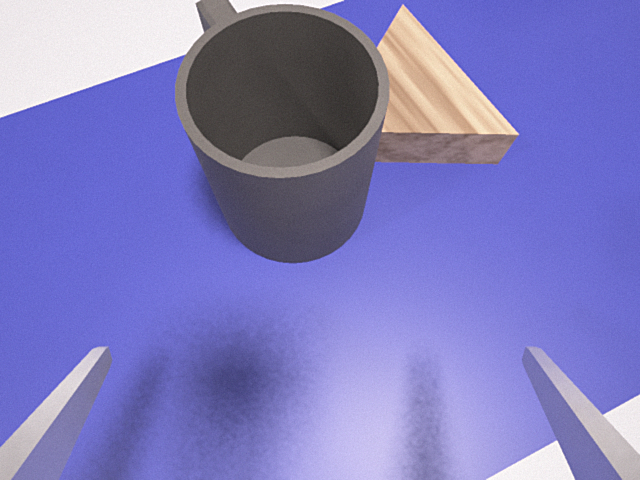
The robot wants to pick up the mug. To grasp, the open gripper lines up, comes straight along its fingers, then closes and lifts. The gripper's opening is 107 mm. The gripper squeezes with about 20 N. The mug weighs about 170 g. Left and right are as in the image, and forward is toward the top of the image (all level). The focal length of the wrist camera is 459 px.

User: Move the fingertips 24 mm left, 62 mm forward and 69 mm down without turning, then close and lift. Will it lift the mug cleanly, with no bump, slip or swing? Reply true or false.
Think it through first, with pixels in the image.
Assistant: Open fingertips: [144, 231] and [382, 232]
Their height above the table: 7 mm
Way in: clear.
The fingers overlap it by 18 mm from their tips.
They meet a corner or a slope.
That's too steep for friction to hold.
Answer: false

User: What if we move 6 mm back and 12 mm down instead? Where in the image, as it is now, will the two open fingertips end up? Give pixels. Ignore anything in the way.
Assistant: [125, 381] and [508, 381]

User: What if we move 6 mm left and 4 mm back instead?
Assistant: [86, 367] and [503, 367]
